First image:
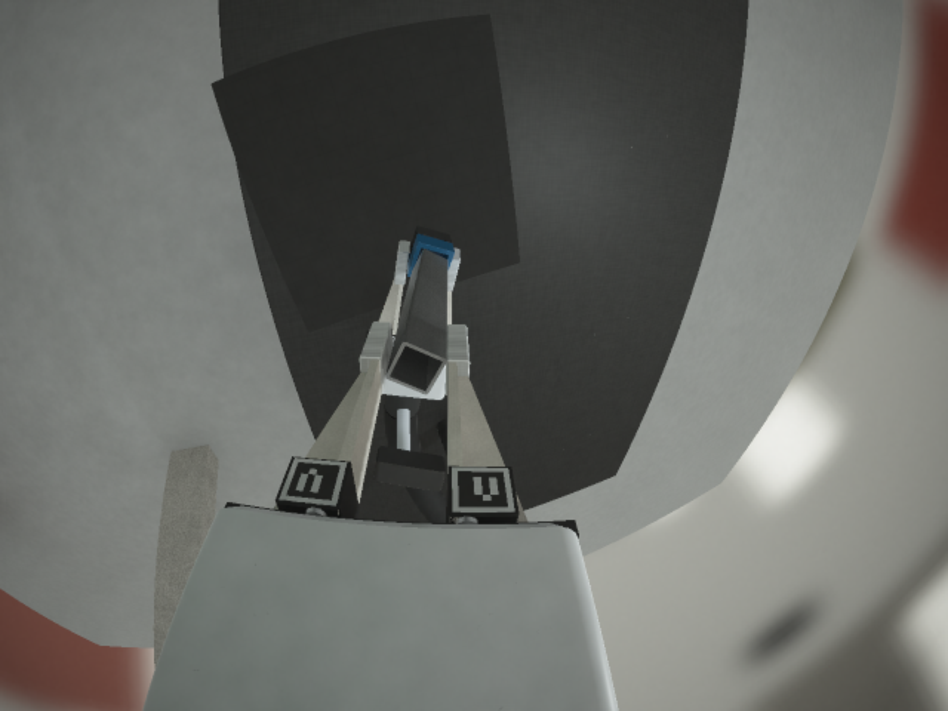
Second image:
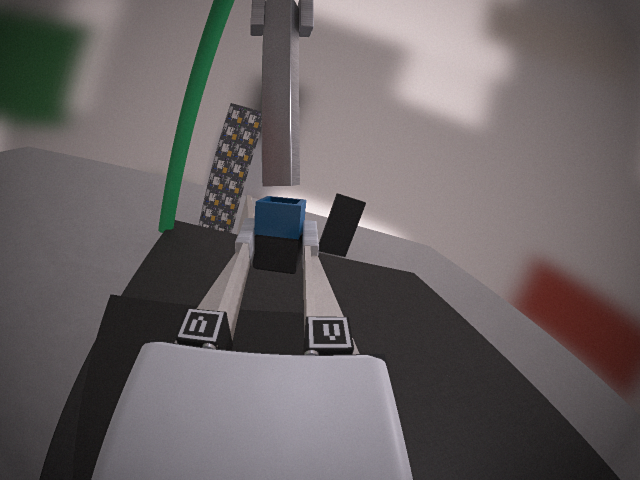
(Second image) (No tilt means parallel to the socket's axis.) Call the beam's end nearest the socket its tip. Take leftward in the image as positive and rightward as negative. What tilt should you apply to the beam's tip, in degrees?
5.7°
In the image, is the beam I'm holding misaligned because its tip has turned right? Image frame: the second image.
Yes
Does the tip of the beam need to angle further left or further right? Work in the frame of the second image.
Further left
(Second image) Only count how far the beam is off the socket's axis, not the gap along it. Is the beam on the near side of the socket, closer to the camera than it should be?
No
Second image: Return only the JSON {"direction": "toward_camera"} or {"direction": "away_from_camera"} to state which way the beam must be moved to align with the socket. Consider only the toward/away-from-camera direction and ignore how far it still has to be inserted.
{"direction": "toward_camera"}
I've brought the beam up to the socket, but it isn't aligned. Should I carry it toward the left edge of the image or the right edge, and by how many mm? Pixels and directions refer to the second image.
The right edge, 1.3 mm
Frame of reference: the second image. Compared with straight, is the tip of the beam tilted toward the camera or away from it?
The tip is tilted 3.2° toward the camera.
